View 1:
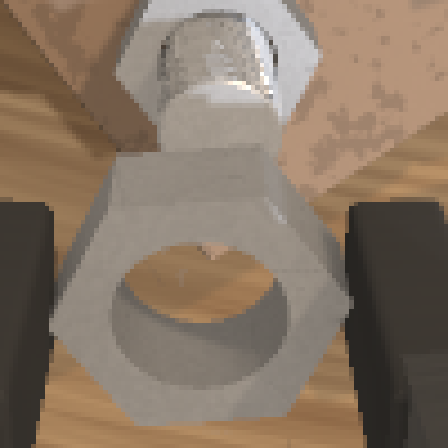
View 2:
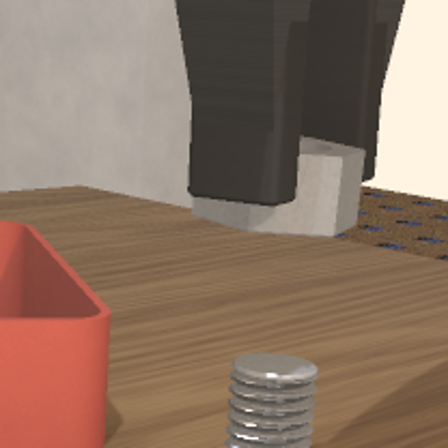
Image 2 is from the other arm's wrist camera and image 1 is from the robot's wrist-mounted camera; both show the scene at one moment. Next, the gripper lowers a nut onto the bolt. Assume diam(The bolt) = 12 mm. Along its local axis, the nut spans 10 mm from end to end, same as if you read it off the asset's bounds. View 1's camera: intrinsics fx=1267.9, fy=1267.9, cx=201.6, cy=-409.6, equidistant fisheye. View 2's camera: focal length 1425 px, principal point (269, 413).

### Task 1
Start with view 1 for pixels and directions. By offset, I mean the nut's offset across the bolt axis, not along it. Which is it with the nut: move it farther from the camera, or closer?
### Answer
Move it closer to the camera, 2 mm.
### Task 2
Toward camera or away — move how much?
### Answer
2 mm toward the camera.
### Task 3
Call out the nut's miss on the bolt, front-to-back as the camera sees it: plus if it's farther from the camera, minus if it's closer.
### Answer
+2 mm
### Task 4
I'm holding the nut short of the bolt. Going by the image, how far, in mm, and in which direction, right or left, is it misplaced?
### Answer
2 mm, left
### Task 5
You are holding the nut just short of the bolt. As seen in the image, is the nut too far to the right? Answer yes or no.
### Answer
No
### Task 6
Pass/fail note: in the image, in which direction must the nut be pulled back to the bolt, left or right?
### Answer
Right
